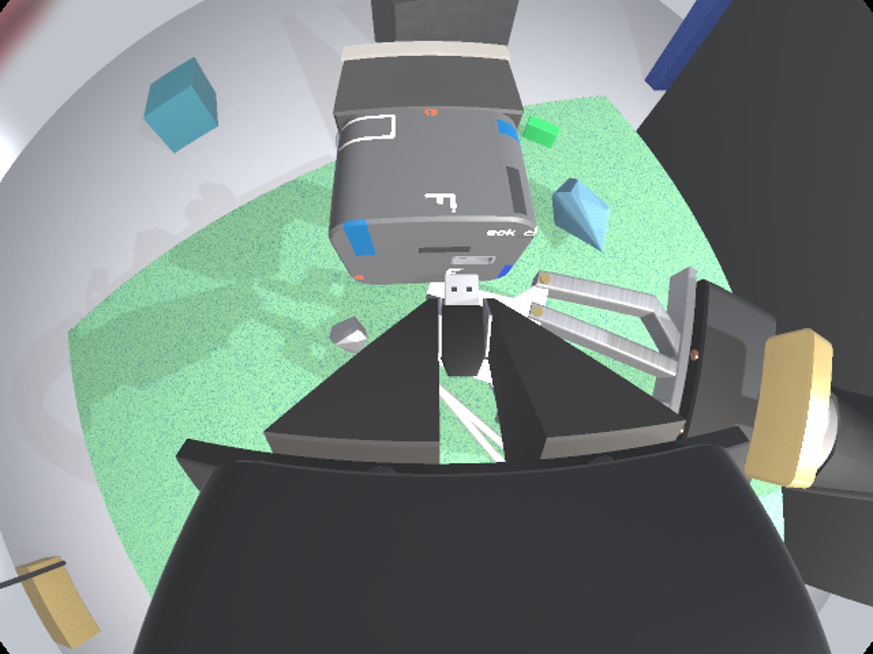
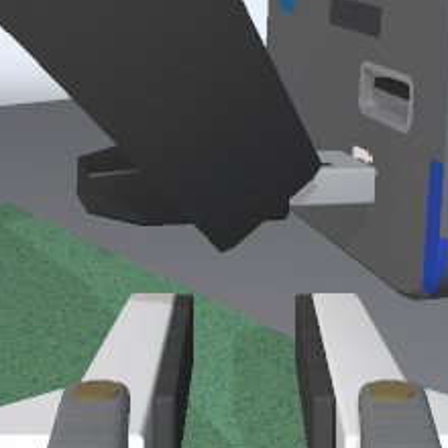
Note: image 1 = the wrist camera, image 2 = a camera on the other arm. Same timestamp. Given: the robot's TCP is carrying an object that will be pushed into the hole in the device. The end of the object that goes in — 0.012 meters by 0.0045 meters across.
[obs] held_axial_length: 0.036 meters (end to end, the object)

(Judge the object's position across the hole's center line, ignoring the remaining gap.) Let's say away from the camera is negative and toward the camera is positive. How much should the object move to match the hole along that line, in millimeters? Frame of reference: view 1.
+10.7 mm
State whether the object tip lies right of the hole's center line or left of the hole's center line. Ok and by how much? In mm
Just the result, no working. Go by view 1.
4.7 mm left
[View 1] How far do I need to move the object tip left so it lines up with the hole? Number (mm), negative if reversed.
-4.7
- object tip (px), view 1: (461, 276)
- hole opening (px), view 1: (473, 260)
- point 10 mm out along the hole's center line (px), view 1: (475, 288)
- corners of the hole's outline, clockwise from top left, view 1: (455, 257), (493, 257), (490, 262), (453, 263)
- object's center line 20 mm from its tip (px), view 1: (462, 329)
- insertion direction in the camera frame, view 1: [-0.05, -0.98, 0.18]
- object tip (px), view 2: (357, 175)
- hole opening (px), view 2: (384, 95)
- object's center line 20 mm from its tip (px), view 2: (212, 180)
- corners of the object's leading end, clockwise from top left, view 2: (341, 150), (377, 168), (375, 203), (339, 182)
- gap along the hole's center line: 1.7 mm
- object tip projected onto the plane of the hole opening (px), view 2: (369, 175)
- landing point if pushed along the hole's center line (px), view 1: (460, 271)
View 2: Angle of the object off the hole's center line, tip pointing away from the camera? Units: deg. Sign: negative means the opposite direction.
-2.6
